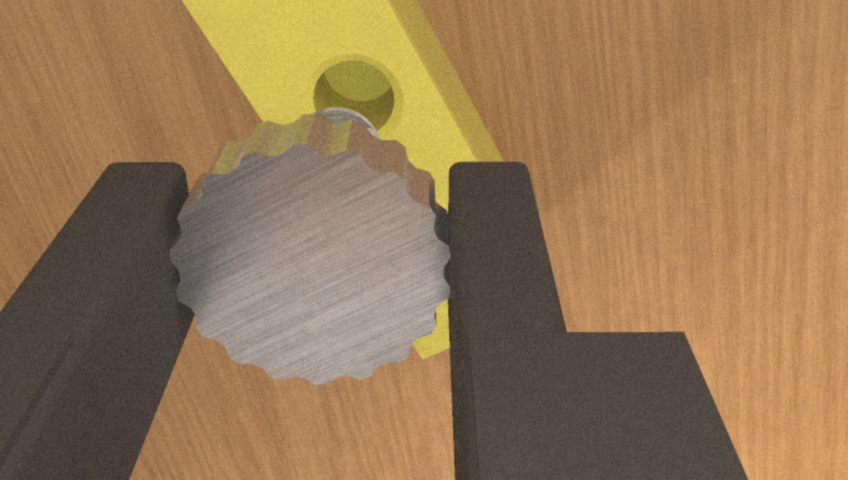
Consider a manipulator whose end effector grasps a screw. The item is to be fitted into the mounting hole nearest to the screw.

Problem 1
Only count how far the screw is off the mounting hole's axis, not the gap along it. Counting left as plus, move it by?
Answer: -1.1 mm

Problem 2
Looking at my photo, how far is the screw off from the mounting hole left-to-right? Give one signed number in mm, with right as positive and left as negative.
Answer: -1.1 mm
